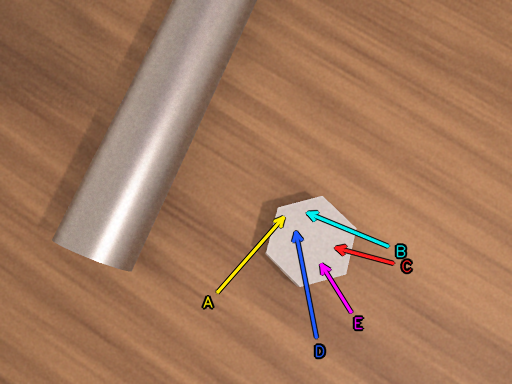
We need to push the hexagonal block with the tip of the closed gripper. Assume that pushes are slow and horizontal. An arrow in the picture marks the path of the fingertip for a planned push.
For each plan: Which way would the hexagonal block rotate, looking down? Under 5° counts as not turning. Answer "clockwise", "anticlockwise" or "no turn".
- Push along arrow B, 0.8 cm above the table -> anticlockwise
